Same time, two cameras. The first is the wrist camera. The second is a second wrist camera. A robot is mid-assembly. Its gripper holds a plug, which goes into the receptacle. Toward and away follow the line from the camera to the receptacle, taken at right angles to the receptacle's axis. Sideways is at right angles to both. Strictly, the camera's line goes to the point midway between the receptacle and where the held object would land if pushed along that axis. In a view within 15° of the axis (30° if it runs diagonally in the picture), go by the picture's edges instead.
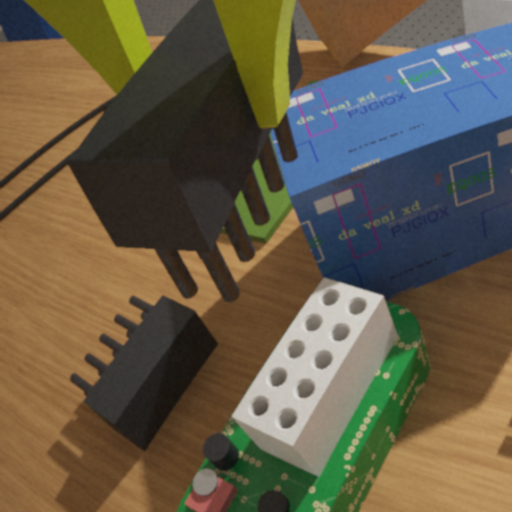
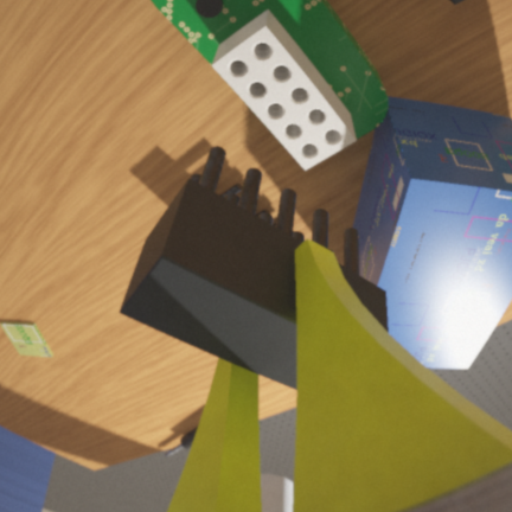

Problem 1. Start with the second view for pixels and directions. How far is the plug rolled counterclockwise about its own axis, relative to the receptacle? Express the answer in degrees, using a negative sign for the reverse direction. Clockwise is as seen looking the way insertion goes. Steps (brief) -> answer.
Across its leading end, its midline runs from [200, 162] to [344, 246]
Matched to the receptacle, that would run from [218, 146] to [325, 258]
So it's rolled about 18° counterclockwise
=> 18

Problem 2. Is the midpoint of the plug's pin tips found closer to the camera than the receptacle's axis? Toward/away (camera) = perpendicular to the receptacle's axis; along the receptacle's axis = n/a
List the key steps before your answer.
The second view: leading end at [276, 206], receptacle at [287, 103]
The first view: leading end at [242, 218], receptacle at [308, 354]
Let g be the gap along the axis, d the offset away from the second view's camera, and s the offset to the right in the second view
s ≈ -2.0 mm
In the second view it looks 20.4 mm out along the axis: 0.44 g + 0.9 d + 0.01 s = 20.4
In the first view it looks 26.3 mm out along the axis: 0.64 g - 0.07 d + 0.77 s = 26.3
Solving: g = 43.6 mm, d = 1.4 mm
=> no

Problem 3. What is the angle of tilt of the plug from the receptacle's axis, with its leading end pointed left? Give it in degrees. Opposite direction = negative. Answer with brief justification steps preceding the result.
Leading end at [276, 206]
30 mm back along its center line: [259, 332]
If it were straight, that would be at [272, 327]
The difference has a component of 13.9 px left
At about 6.39 px/mm, that's 13.9 / 6.39 = 2.2 mm
Its rear end leans asin(2.2 / 30) = 4° that way, so its leading end points right
=> -4

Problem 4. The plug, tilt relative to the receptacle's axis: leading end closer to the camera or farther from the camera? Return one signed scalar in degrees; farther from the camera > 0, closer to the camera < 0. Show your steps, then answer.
Leading end at [276, 206]
30 mm back along its center line: [259, 332]
If it were straight, that would be at [272, 327]
The difference has a component of 5.4 px farther from the camera
At about 3.84 px/mm, that's 5.4 / 3.84 = 1.4 mm
Its rear end leans asin(1.4 / 30) = 3° that way, so its leading end points closer to the camera
=> -3
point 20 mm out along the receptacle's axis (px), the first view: [277, 299]
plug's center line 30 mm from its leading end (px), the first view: [188, 74]
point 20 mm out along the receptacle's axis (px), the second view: [287, 140]
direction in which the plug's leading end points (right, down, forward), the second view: [0.09, -0.75, 0.65]
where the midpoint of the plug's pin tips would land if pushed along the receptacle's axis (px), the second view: [280, 107]
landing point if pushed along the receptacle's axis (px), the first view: [315, 358]
